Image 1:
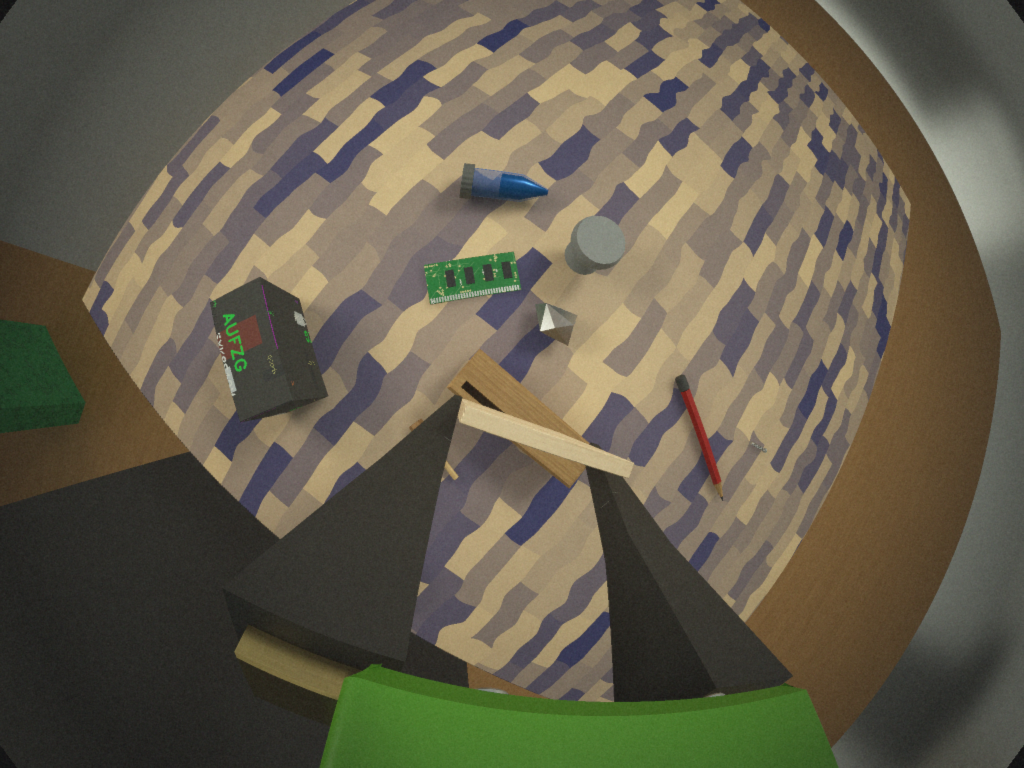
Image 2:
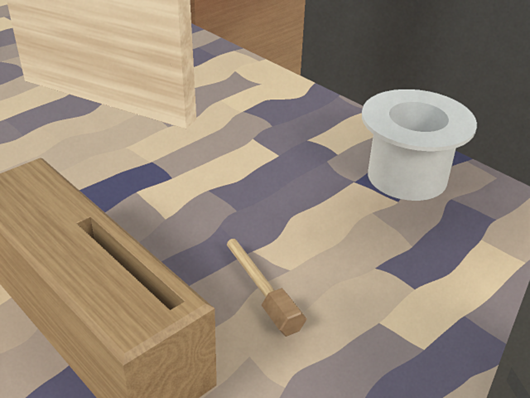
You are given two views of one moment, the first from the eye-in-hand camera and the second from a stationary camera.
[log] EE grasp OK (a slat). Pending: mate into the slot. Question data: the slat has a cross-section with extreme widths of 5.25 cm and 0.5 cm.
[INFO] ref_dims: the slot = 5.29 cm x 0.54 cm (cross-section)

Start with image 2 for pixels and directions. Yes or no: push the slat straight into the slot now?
No. Turn the slat 20 deg clockwise, as seen from its back end. Then slide it straight in.
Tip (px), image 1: (508, 420)
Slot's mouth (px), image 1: (495, 411)
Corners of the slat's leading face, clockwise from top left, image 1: (458, 396), (559, 432), (556, 442), (455, 406)
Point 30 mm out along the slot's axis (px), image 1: (501, 415)
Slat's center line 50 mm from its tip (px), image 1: (529, 432)
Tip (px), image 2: (107, 100)
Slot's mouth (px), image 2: (127, 259)
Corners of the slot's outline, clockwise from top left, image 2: (76, 222), (90, 216), (184, 301), (170, 309)
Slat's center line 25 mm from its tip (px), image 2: (94, 9)
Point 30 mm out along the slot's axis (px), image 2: (117, 182)
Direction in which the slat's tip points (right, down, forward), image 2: [-0.02, 0.79, 0.61]
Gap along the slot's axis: 57.2 mm
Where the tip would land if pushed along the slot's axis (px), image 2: (127, 259)
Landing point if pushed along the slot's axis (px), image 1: (495, 411)

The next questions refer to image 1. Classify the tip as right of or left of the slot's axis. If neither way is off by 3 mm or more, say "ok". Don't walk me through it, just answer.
ok
